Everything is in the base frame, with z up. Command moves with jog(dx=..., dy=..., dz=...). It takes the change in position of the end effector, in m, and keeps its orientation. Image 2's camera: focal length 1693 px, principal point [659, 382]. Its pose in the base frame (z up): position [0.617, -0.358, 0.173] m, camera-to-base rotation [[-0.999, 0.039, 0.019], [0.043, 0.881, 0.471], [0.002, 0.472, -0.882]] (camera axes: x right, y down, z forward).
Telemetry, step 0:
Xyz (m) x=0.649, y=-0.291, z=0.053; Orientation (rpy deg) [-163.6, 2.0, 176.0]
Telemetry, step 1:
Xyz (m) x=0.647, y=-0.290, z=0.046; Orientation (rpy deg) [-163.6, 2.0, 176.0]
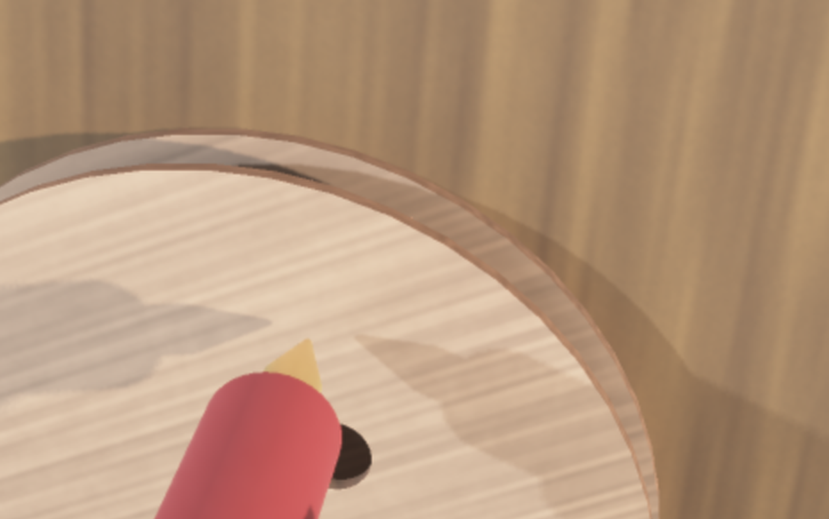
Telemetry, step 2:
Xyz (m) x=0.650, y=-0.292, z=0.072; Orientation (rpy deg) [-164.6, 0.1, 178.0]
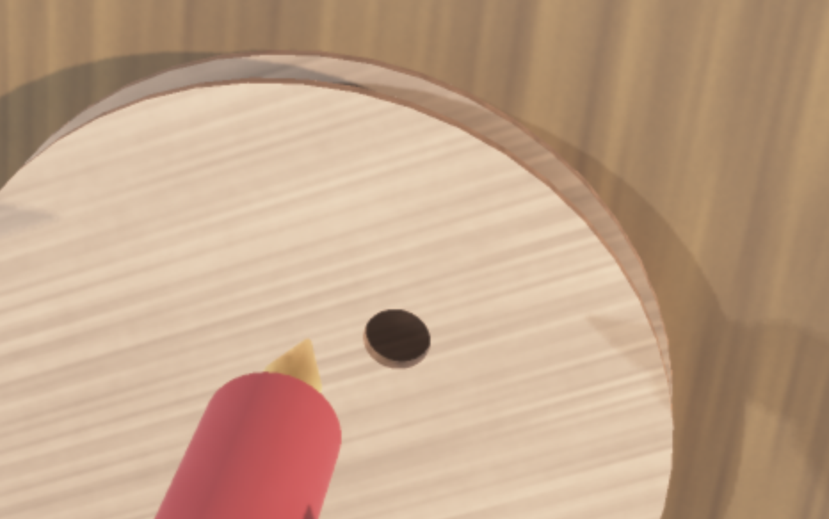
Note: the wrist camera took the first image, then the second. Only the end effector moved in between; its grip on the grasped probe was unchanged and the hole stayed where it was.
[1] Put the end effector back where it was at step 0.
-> jog(dx=-0.001, dy=0.001, dz=-0.019)
